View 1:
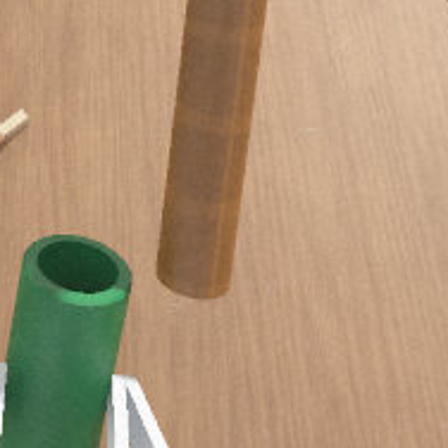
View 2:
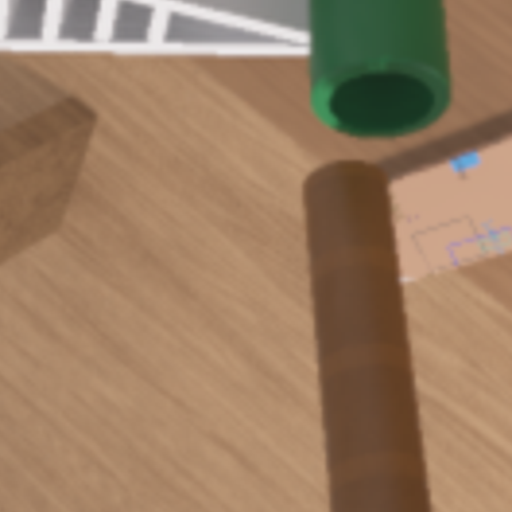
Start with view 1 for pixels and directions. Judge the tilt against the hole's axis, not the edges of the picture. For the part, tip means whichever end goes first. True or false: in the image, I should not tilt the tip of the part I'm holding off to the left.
False

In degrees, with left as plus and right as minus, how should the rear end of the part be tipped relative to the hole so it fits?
-4°

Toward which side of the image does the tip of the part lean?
Right

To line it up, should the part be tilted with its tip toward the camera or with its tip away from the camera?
Tilt it 2° with its tip away from the camera.

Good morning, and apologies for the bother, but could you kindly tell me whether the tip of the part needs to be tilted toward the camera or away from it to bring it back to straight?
Away

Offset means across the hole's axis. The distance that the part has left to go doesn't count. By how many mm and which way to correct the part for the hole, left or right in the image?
15.8 mm left
